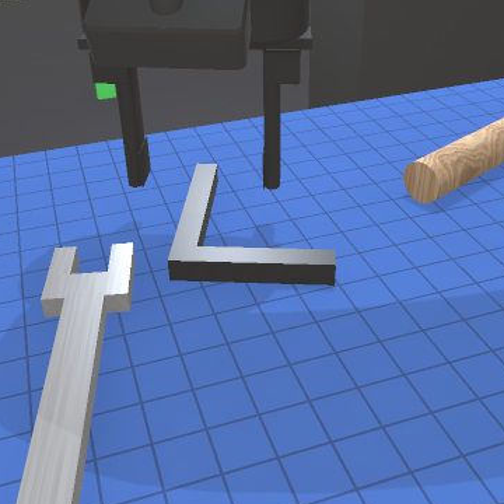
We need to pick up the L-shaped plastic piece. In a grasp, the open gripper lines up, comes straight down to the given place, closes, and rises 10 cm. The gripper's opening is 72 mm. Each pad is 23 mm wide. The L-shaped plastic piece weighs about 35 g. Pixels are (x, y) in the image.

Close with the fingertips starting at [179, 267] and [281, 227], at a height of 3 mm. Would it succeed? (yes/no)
no
